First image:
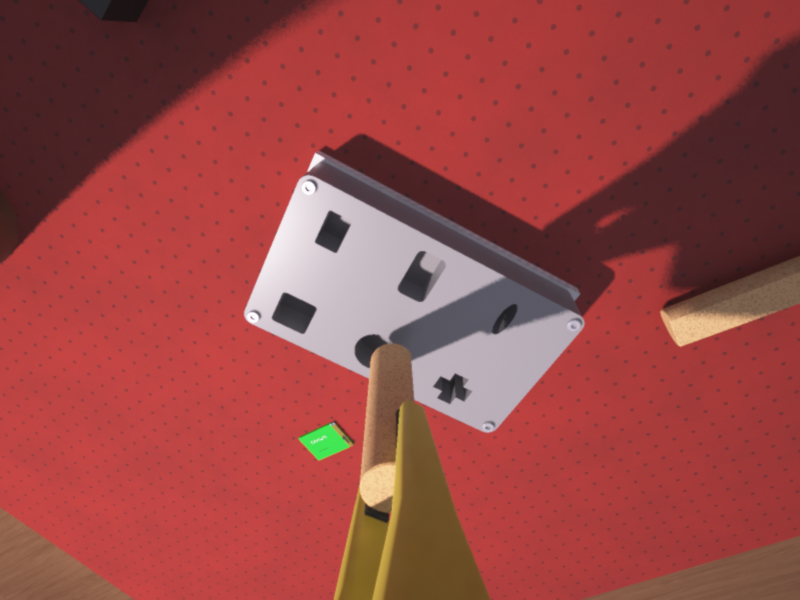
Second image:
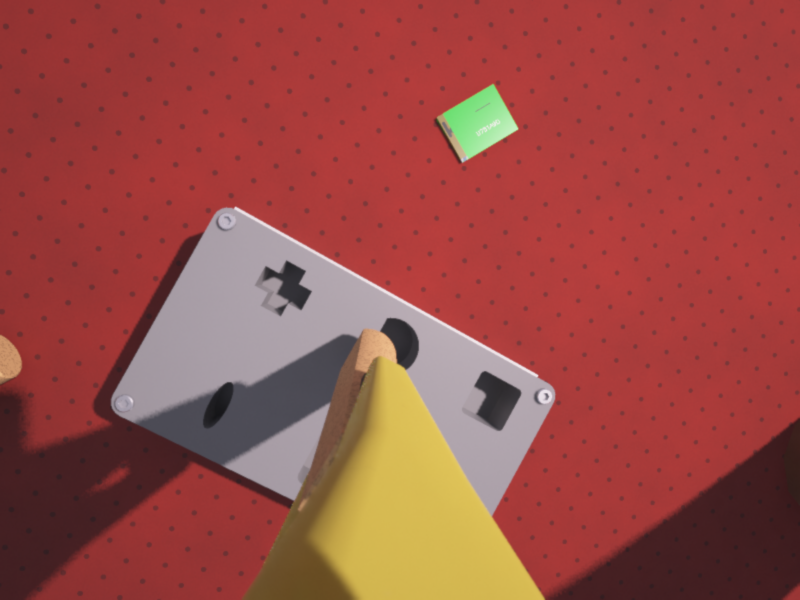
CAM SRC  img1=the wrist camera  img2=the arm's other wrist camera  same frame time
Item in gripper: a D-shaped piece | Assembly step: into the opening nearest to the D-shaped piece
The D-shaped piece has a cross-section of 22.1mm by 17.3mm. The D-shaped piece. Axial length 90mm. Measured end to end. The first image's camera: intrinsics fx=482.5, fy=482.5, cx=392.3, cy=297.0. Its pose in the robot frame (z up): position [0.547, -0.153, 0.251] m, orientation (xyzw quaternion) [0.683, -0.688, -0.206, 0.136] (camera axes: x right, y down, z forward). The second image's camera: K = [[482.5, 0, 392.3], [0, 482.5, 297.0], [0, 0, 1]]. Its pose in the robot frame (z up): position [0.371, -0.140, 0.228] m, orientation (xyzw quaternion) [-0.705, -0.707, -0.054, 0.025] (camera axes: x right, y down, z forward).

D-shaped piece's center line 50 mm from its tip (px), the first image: (391, 419)
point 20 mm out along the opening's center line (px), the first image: (370, 374)
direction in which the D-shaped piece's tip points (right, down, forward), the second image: [-0.01, -0.16, 0.99]
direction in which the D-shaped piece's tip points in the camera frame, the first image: [0.00, -0.36, 0.93]

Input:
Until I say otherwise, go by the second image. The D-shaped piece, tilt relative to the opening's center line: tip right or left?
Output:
right

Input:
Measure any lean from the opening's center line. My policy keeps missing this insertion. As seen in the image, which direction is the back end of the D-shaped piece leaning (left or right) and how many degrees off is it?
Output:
Left, 5.6 degrees
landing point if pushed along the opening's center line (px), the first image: (394, 349)
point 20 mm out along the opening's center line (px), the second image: (396, 354)

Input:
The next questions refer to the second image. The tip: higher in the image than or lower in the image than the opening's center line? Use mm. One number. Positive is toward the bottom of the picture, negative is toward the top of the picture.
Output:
+2.1

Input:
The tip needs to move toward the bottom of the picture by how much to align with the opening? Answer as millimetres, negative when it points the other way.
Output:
-2.1
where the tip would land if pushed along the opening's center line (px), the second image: (365, 352)

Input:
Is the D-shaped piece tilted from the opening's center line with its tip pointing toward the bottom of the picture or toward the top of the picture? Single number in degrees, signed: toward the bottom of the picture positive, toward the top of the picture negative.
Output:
-6.8
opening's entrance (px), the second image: (390, 346)
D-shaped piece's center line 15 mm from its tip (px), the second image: (365, 368)
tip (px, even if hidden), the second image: (366, 356)
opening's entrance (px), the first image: (375, 352)
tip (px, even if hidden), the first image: (392, 361)

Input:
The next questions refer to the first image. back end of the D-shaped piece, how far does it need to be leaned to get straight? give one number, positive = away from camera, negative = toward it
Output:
+7.8°

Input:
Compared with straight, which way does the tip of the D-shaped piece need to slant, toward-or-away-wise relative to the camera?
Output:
Toward the camera
